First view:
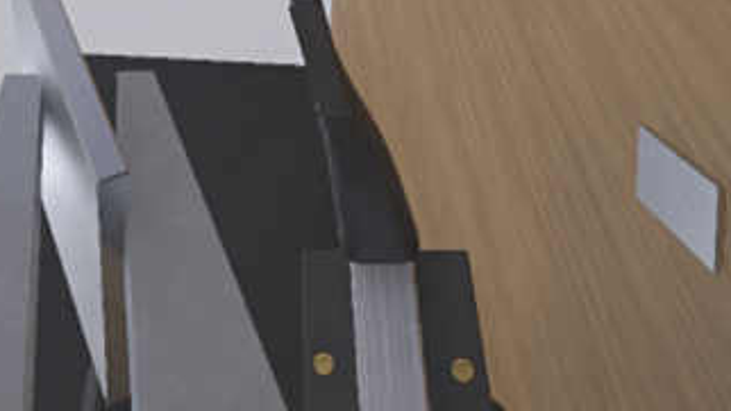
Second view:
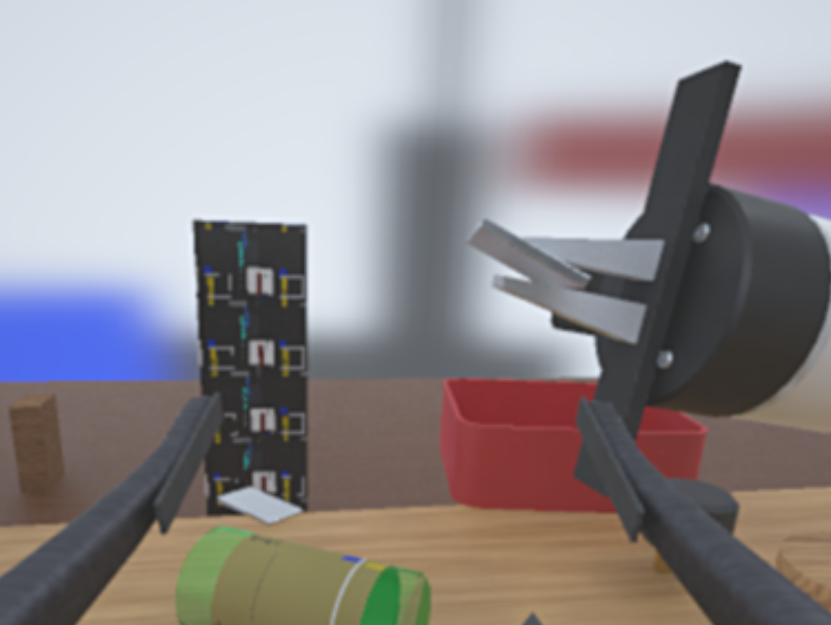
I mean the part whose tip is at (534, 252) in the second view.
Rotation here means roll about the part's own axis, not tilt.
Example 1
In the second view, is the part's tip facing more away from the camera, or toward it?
Toward
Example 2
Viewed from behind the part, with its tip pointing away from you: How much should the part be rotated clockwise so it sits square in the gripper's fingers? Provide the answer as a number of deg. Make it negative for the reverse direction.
18
